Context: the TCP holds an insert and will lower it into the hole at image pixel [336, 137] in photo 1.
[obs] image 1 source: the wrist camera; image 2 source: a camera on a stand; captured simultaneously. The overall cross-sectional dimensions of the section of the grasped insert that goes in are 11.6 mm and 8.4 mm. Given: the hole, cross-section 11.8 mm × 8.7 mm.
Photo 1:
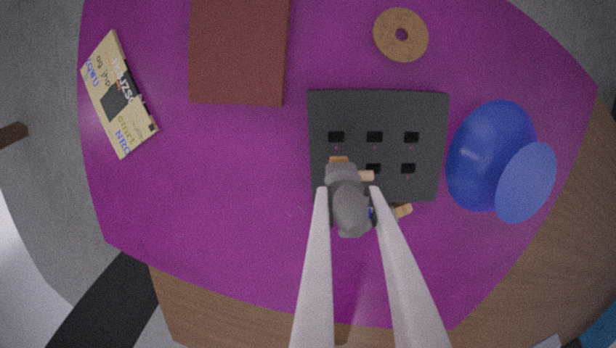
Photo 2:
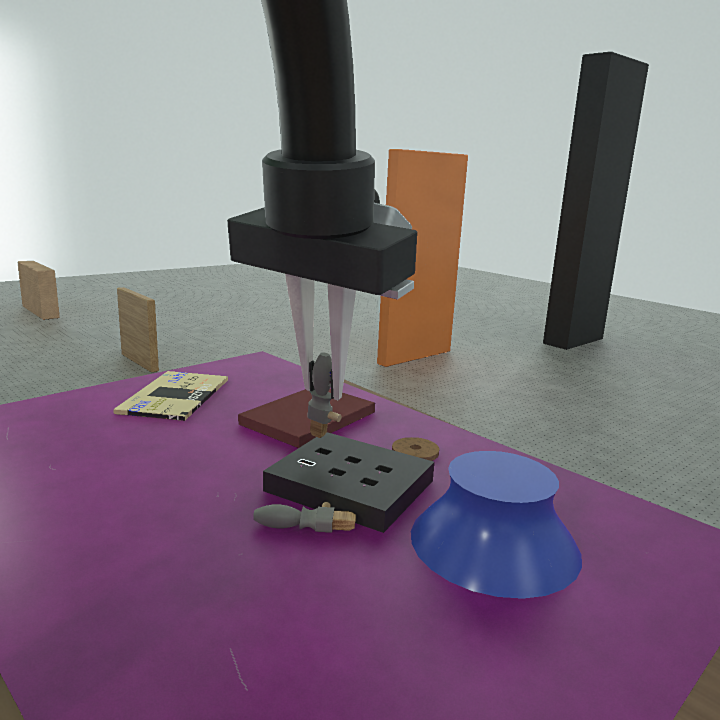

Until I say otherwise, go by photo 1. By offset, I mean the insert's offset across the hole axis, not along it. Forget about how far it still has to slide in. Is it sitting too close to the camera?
No

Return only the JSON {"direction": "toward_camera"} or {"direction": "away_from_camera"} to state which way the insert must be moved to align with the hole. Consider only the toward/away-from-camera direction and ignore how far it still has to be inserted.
{"direction": "toward_camera"}

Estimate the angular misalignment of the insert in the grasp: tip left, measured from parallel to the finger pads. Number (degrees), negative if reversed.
2

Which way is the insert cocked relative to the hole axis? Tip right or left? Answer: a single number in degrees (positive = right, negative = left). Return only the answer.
-5

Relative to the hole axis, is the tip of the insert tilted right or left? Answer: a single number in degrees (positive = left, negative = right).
5

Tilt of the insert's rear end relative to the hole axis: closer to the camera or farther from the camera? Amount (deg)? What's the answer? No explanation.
Farther, 3°

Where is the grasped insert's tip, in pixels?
(338, 160)

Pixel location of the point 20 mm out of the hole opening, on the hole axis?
(336, 146)

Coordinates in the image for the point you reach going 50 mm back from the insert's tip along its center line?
(349, 205)

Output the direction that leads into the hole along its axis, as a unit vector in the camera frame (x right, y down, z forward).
[0.11, -0.42, 0.90]

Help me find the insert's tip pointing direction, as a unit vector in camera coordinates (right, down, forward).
[0.01, -0.47, 0.88]

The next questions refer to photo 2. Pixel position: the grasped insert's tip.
(318, 435)

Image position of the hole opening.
(323, 451)

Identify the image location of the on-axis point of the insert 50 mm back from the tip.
(322, 377)

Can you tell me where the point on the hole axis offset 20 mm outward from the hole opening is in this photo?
(324, 428)

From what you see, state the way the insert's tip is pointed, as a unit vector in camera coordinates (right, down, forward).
[-0.10, 0.92, 0.38]

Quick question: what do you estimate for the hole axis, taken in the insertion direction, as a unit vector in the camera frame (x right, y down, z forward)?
[-0.04, 0.95, 0.30]

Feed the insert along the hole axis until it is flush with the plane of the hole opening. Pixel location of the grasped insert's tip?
(317, 456)

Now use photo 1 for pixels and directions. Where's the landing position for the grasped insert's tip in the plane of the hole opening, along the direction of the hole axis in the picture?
(337, 151)

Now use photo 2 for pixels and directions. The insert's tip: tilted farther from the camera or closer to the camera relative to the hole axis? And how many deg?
Farther, 6°

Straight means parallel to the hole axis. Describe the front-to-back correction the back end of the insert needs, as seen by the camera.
Leaning away from the camera
